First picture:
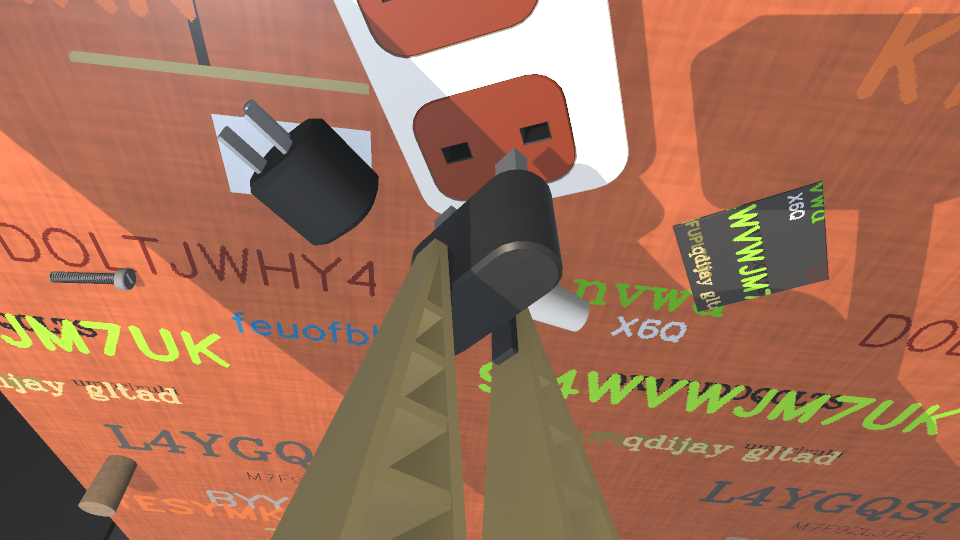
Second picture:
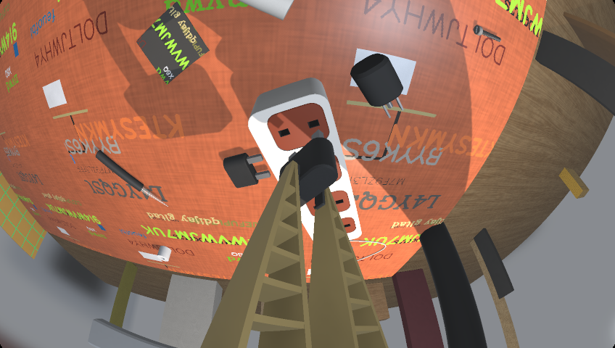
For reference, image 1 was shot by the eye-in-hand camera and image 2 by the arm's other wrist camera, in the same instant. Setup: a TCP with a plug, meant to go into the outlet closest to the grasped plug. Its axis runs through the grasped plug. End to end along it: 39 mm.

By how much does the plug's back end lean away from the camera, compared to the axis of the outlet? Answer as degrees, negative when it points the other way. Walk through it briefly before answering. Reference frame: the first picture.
Leading end at (478, 189)
30 mm back along its center line: (477, 274)
If it were straight, that would be at (472, 275)
The difference has a component of 0.6 px closer to the camera
At about 3.54 px/mm, that's 0.6 / 3.54 = 0.2 mm
Its back end leans asin(0.2 / 30) = 0° that way
So: 0
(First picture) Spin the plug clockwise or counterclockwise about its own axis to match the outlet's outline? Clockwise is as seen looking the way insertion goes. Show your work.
Across its leading end, its midline runs from (472, 184) to (484, 193)
Matched to the outlet, that would run from (476, 182) to (481, 195)
So it's rolled about 31° counterclockwise
So: Clockwise
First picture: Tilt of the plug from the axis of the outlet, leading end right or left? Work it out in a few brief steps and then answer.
Leading end at (478, 189)
30 mm back along its center line: (477, 274)
If it were straight, that would be at (472, 275)
The difference has a component of 5.3 px right
At about 4.92 px/mm, that's 5.3 / 4.92 = 1.1 mm
Its back end leans asin(1.1 / 30) = 2° that way, so its leading end points left
So: Left
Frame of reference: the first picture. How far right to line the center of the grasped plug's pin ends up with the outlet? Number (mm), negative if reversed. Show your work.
Leading end at (478, 189), outlet at (495, 143)
Gap along the axis ≈ 21.2 mm
Pushed straight in, it lands at (482, 143)
Its miss has a component of 13.7 px left
Scale that way ≈ 3.71 px/mm
Offset = 13.7 / 3.71 = 3.7 mm
So: 3.7
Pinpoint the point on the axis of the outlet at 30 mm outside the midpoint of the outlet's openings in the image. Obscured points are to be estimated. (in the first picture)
(493, 211)
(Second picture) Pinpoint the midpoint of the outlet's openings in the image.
(298, 128)
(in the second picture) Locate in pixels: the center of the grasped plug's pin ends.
(305, 145)
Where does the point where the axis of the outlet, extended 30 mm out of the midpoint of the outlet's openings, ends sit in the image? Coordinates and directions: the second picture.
(299, 153)
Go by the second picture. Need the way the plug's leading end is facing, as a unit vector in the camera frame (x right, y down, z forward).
[-0.01, -0.67, 0.74]
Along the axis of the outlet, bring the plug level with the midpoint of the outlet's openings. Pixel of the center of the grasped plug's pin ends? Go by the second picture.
(303, 128)
